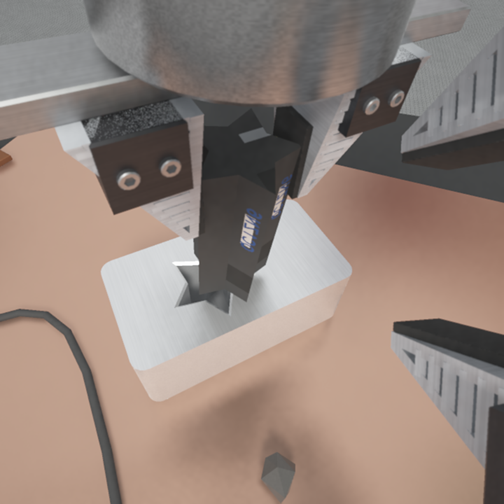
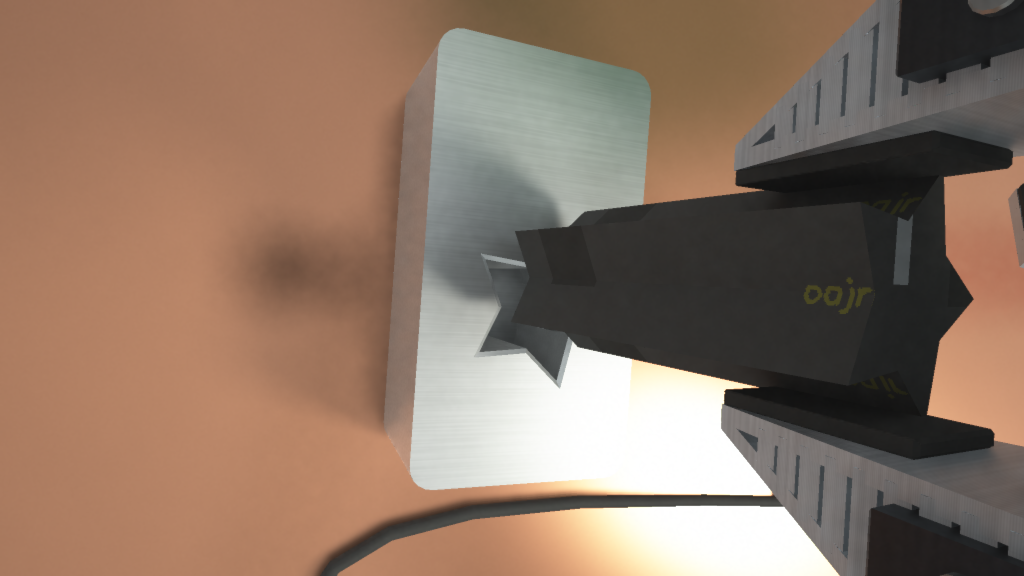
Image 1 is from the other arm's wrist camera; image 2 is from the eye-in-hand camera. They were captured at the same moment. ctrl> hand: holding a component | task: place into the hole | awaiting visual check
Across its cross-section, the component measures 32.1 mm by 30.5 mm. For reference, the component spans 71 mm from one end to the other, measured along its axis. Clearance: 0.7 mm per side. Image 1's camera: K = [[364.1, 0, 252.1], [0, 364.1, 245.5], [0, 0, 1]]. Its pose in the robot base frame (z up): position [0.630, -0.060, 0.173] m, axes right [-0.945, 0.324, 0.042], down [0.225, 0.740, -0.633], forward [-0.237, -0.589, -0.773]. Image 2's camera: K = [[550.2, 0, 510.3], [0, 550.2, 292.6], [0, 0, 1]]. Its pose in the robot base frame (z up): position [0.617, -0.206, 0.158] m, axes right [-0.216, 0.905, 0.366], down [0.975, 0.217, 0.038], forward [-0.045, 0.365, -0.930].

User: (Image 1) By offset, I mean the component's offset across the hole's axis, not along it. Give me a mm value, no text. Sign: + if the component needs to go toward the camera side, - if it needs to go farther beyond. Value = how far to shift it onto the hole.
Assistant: 0.9

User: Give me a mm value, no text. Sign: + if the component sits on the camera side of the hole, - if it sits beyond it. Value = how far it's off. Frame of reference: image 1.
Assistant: -0.9

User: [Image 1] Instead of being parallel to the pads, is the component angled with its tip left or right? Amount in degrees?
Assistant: 0°

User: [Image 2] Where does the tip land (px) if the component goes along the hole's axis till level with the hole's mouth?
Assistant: (552, 278)

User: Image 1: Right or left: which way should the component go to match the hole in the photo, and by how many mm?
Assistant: Left, 7.8 mm

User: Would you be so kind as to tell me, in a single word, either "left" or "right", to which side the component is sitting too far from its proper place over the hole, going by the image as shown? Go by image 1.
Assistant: right

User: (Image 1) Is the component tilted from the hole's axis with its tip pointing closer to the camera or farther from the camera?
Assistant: Farther

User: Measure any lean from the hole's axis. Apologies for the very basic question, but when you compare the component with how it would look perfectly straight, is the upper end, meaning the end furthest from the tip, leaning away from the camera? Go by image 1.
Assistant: No

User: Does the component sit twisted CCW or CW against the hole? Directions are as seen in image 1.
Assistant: It sits twisted 2° CCW.

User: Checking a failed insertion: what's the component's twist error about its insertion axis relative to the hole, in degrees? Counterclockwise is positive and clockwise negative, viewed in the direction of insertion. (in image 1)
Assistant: 2°

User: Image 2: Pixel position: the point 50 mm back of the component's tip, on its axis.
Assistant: (756, 288)

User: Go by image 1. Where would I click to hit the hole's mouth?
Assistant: (210, 279)

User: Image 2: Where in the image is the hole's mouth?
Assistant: (542, 309)

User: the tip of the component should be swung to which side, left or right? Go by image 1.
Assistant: right

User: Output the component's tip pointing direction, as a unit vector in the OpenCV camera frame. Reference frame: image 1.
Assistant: [-0.12, 0.51, 0.85]

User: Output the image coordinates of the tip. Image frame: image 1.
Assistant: (228, 269)

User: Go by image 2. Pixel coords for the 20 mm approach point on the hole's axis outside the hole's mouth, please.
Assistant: (582, 315)

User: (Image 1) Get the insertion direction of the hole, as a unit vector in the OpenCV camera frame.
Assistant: [-0.04, 0.63, 0.77]

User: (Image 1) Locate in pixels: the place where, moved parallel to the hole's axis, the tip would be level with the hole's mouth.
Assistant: (228, 276)

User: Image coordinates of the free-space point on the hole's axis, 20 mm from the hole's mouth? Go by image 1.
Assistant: (208, 251)

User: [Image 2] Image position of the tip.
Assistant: (563, 278)

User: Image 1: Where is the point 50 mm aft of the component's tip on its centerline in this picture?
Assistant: (237, 198)

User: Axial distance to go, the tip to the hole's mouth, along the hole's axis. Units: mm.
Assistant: 5.6 mm

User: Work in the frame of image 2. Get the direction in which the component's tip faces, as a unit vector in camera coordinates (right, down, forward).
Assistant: [-0.51, -0.05, 0.86]
